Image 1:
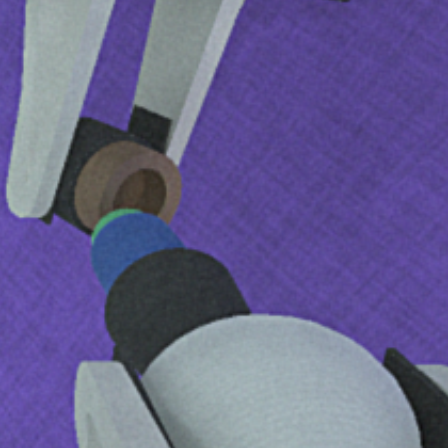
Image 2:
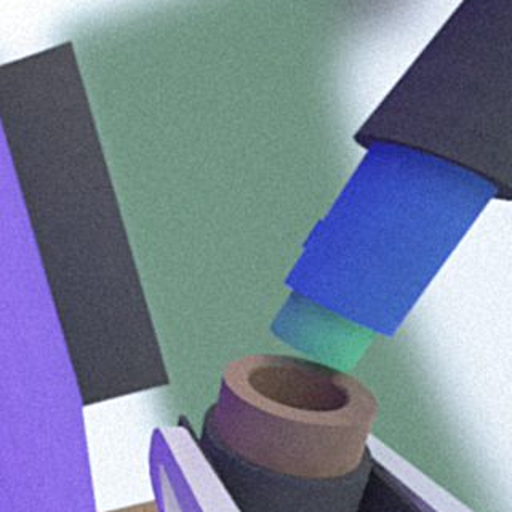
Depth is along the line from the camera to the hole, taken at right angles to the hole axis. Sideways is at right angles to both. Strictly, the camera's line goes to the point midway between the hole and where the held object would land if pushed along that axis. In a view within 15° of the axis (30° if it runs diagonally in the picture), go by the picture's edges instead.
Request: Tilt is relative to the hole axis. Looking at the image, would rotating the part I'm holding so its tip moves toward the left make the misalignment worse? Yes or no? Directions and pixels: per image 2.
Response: Yes
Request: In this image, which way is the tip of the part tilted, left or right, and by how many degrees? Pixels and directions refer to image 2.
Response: Left, 18 degrees
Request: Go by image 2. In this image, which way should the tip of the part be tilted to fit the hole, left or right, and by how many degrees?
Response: Right, 18 degrees
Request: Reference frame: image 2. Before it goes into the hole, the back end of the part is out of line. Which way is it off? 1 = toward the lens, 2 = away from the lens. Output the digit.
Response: 2
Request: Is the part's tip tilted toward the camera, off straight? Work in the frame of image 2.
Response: Yes.
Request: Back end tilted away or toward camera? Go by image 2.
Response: away
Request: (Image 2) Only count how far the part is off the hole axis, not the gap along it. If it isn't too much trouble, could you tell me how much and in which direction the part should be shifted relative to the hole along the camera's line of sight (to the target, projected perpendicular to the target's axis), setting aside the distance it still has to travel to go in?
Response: 8.4 mm toward the camera
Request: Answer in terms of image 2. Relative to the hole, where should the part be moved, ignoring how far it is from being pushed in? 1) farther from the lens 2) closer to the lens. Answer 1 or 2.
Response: 2
